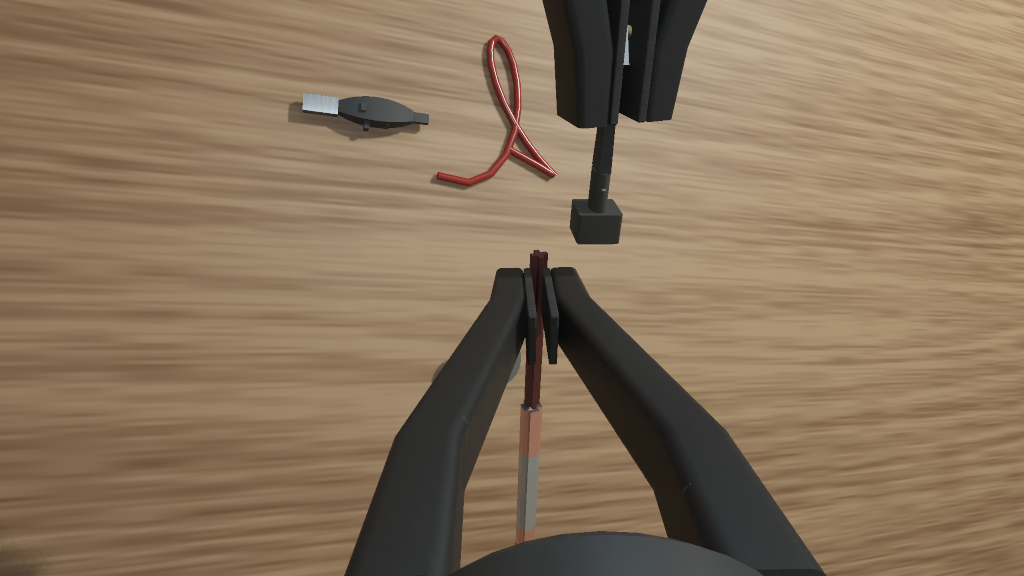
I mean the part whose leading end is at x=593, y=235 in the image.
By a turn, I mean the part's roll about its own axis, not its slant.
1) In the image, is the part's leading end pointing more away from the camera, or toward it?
Away
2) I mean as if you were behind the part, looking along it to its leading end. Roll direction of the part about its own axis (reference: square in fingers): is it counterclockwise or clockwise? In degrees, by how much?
Clockwise, 14 deg
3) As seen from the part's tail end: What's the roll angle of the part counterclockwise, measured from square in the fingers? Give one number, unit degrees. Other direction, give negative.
-14
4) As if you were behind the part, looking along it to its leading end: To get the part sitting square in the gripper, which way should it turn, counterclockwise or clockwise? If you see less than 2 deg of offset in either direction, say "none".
Counterclockwise
